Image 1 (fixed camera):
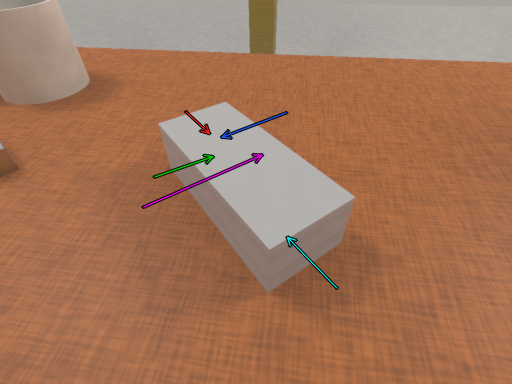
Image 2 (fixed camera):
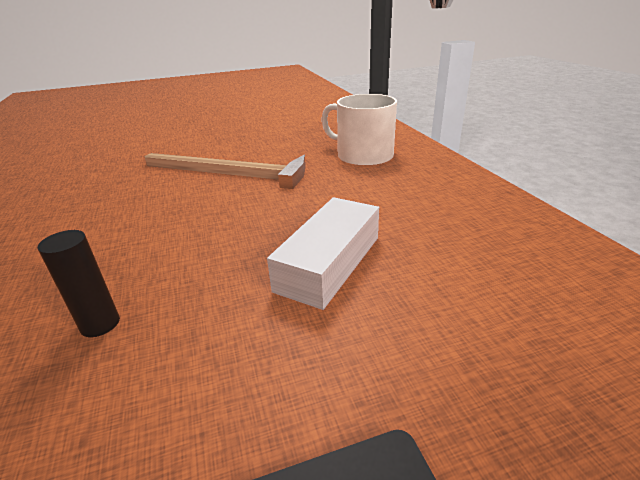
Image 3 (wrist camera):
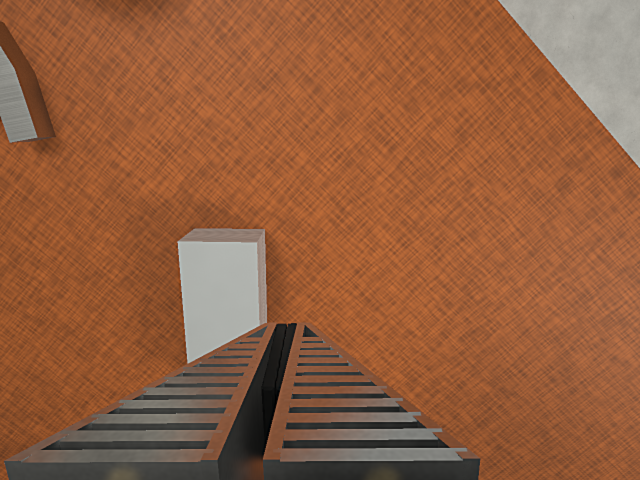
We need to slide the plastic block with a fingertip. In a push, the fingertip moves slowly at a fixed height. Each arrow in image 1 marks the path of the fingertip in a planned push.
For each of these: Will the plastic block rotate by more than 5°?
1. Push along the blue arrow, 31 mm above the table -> Yes
